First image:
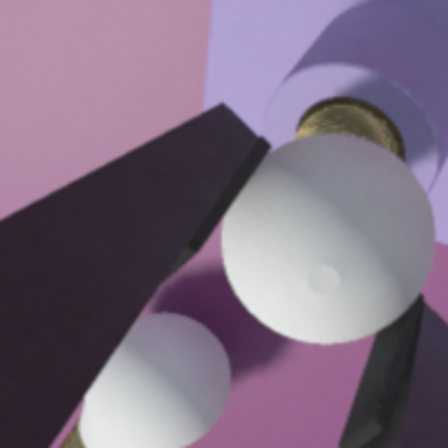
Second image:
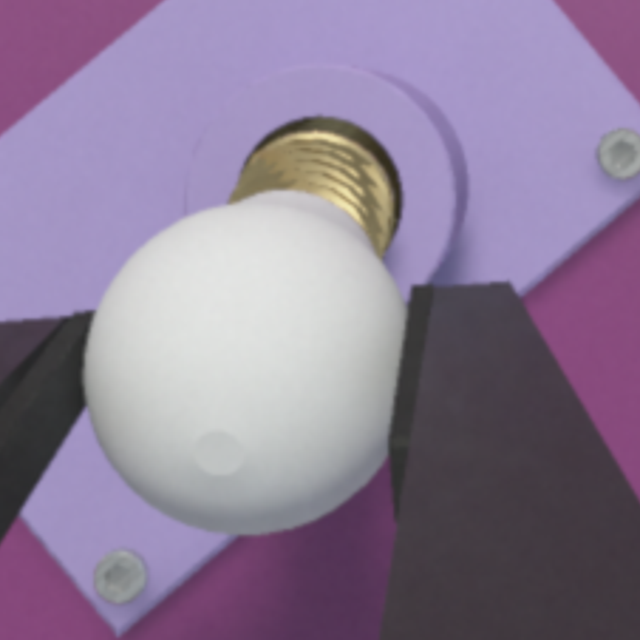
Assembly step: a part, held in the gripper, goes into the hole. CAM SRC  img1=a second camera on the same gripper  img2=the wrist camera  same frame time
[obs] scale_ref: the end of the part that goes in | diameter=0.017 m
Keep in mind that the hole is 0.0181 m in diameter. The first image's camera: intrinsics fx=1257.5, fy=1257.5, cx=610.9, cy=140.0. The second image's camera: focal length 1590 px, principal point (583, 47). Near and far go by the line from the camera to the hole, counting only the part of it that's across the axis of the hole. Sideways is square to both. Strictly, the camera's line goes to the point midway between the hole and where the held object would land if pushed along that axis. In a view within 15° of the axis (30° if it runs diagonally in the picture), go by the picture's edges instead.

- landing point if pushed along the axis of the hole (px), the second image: (321, 200)
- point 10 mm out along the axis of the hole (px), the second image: (304, 206)
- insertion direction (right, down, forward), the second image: [-0.01, 0.03, 1.00]
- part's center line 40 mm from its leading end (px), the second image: (241, 396)
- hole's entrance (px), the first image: (350, 146)
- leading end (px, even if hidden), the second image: (317, 202)
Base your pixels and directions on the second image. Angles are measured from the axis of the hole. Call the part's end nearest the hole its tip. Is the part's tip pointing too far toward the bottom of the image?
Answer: No
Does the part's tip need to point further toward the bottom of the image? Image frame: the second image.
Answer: Yes
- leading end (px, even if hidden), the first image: (344, 153)
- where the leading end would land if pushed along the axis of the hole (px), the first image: (349, 145)
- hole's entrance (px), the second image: (319, 200)
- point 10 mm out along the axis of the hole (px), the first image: (330, 178)
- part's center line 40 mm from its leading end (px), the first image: (328, 253)
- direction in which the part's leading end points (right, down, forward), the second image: [0.00, -0.30, 0.95]
